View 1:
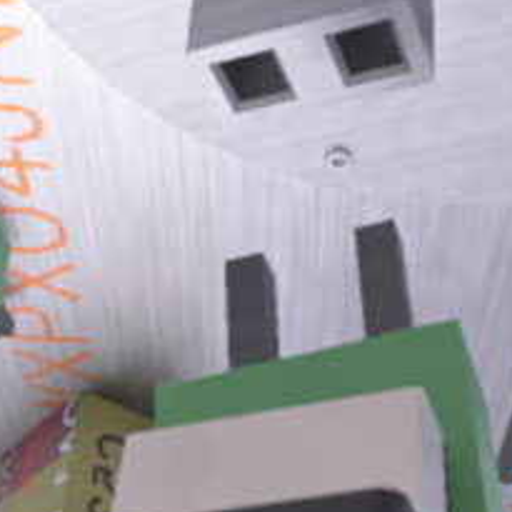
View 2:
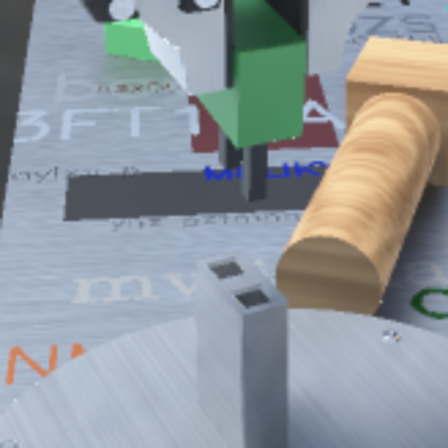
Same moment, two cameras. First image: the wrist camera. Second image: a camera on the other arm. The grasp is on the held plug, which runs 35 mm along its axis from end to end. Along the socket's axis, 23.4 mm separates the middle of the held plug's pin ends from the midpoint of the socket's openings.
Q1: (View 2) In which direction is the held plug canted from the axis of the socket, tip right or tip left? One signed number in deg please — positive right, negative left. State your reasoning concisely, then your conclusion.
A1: Tip at [241, 179]
30 mm back along its center line: [245, 42]
If it were straight, that would be at [240, 36]
The difference has a component of 5.1 px right
At about 5.35 px/mm, that's 5.1 / 5.35 = 1.0 mm
Its tail end leans asin(1.0 / 30) = 2° that way, so its tip points left
Answer: -2

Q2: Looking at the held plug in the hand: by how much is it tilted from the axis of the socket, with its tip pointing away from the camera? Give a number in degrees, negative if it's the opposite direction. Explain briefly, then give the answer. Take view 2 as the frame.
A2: If it were straight, the held plug would be seen about 63° from end-on
It's seen about 57° from end-on
Its tail end leans 63 - 57 = 6° towards the camera, so its tip points away from the camera
Answer: 6

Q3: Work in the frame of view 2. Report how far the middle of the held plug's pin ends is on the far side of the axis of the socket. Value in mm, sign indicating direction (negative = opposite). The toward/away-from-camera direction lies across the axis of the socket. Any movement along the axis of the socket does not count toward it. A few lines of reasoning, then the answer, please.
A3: View 2: tip at [241, 179], socket at [240, 281]
View 1: tip at [313, 252], socket at [310, 68]
Let g be the gap along the axis, d the offset away from view 2's camera, and s the offset to the right in view 2
s ≈ 0.5 mm
In view 2 it looks 19.5 mm out along the axis: 0.86 g + 0.51 d = 19.5
In view 1 it looks 1.2 mm across the axis (right is positive): -1.0 d + 0.05 s = 1.2
Solving: g = 23.4 mm, d = -1.2 mm
Answer: -1.2

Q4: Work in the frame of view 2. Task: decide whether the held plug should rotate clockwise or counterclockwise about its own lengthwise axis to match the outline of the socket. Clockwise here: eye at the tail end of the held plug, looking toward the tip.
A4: counterclockwise
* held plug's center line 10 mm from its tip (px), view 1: [320, 342]
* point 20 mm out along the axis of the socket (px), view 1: [302, 225]
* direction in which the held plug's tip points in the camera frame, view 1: [-0.07, -0.86, 0.50]
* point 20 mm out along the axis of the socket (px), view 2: [239, 192]
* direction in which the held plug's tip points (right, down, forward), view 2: [-0.04, 0.91, 0.42]
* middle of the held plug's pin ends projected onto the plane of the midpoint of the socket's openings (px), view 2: [242, 284]
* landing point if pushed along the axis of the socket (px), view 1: [322, 65]

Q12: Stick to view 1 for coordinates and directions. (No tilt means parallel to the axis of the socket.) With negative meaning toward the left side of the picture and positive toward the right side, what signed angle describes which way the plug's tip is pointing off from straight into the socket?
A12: -6°

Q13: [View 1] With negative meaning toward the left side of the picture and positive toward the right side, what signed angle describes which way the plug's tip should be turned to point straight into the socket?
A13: +6°
